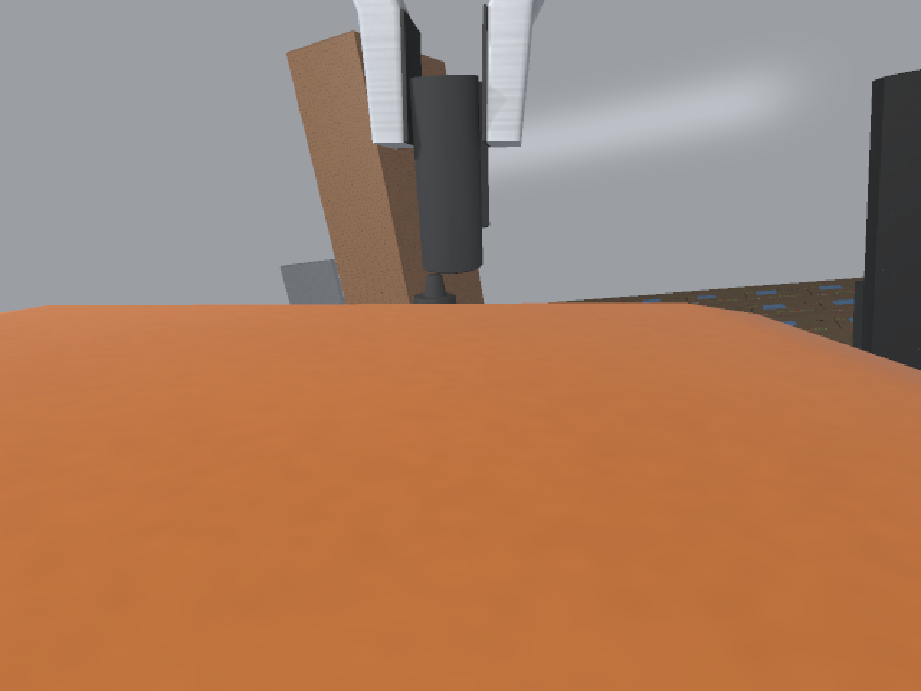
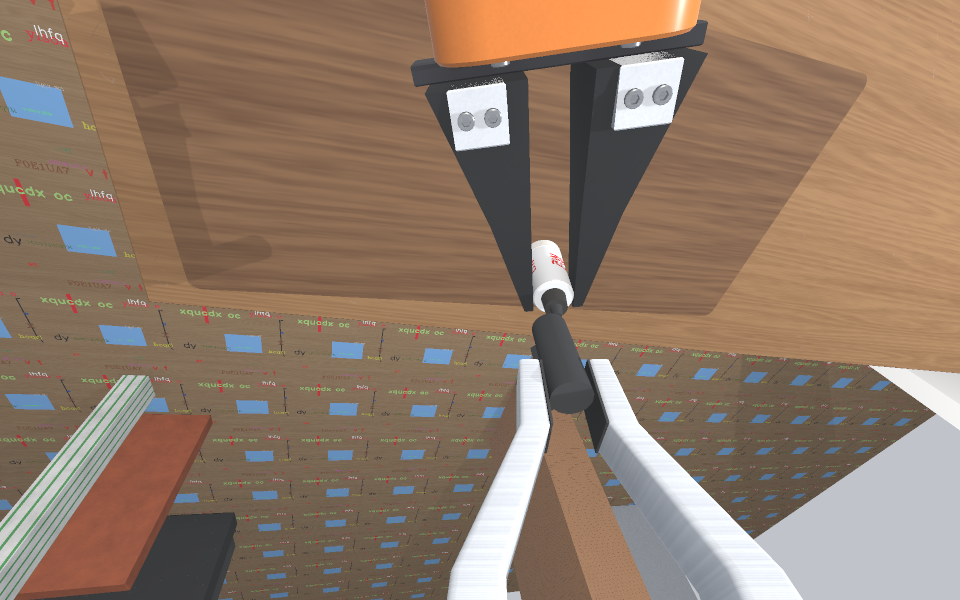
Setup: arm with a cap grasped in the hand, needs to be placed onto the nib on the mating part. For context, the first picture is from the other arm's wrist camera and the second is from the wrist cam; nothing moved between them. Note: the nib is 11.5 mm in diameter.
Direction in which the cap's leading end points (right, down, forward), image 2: [-0.02, -0.50, 0.86]
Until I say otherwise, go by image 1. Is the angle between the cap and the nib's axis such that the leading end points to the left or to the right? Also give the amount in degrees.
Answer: 2 deg right
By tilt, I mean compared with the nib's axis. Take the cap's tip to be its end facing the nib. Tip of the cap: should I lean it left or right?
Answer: Left.
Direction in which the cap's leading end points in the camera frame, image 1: [0.04, 0.92, 0.40]
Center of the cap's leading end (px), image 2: [548, 327]
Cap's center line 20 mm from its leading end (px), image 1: [448, 183]
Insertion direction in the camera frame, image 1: [0.00, 0.96, 0.28]
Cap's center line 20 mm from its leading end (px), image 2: [558, 356]
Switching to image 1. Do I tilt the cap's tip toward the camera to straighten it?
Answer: Yes.
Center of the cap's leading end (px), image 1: [452, 265]
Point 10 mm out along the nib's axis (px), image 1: [434, 232]
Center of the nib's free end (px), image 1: [434, 274]
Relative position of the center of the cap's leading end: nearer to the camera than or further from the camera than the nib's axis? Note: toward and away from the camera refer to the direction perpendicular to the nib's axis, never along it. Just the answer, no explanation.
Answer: Further
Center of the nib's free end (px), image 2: [558, 316]
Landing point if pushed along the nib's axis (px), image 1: [452, 271]
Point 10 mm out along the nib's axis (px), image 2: [562, 331]
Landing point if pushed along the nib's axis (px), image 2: [548, 325]
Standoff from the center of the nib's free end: 1.6 mm
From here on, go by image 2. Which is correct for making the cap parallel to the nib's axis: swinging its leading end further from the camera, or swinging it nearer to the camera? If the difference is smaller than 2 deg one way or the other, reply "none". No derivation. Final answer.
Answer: Nearer
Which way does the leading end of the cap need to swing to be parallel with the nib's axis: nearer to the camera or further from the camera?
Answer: Nearer
